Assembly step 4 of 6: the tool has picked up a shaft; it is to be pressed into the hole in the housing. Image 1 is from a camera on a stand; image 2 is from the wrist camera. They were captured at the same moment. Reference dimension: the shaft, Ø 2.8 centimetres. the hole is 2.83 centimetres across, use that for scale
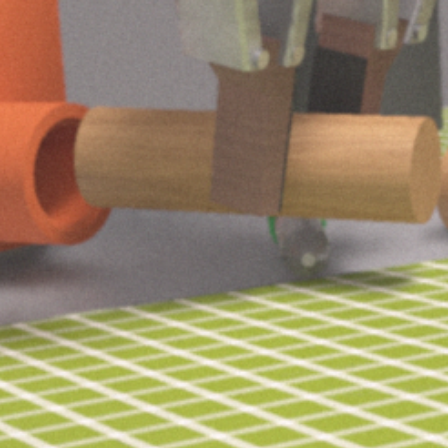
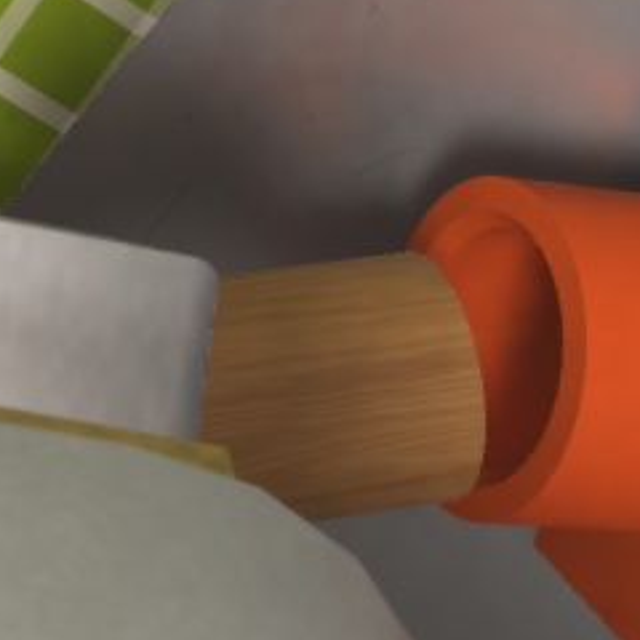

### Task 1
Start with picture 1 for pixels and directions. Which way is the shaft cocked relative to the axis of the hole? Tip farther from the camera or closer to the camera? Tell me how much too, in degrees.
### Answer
Closer, 15°
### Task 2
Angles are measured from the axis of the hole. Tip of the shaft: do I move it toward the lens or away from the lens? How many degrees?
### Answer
Away from the lens, 15°
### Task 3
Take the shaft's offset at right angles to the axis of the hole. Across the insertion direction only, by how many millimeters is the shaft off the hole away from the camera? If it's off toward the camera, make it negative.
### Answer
+0.9 mm
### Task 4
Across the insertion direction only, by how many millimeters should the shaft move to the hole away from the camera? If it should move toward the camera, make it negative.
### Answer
-0.9 mm
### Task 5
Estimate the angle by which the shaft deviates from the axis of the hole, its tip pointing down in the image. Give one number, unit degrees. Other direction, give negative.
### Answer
-1
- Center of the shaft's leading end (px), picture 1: (97, 157)
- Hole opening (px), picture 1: (72, 174)
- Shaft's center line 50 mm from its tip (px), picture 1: (262, 164)
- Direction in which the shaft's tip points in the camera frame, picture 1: [-0.93, -0.09, 0.37]
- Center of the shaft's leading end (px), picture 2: (428, 375)
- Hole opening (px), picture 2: (475, 346)
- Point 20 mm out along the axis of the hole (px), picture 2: (323, 333)
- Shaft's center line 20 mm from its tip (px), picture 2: (258, 398)
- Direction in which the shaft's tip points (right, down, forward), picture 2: [0.98, -0.11, 0.15]
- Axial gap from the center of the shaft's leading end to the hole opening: 8.5 mm
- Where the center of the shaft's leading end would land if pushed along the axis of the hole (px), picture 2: (493, 380)
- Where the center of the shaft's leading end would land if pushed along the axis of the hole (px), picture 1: (74, 156)
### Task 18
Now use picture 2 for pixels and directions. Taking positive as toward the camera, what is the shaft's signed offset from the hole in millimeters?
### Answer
+3.7 mm
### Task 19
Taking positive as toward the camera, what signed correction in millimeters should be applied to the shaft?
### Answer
-3.7 mm
